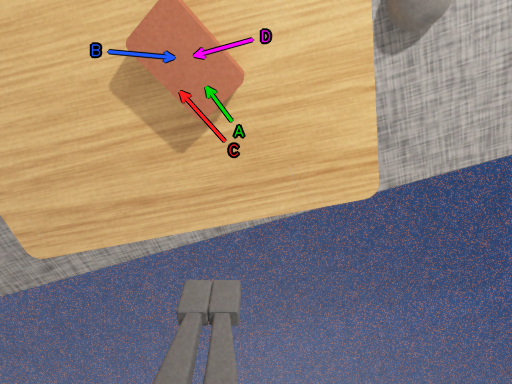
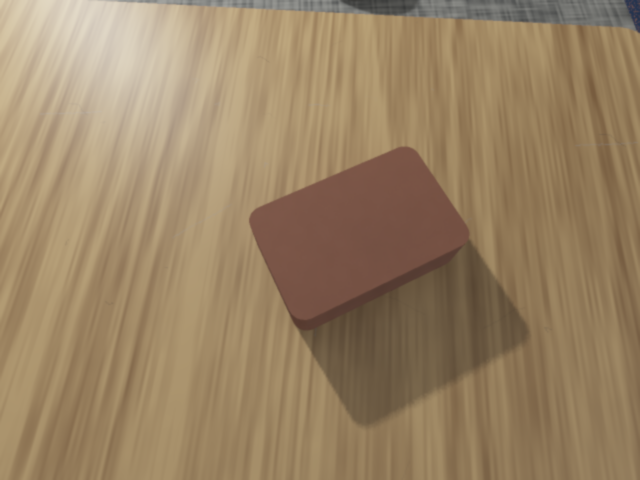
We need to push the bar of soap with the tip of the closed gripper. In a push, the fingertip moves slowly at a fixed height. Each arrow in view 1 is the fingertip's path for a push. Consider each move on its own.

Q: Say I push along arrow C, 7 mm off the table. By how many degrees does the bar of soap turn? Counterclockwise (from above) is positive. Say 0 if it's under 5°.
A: -18

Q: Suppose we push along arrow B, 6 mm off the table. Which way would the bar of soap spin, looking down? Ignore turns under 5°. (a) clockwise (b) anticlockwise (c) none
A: a

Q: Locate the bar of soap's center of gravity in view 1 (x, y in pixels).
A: (189, 60)
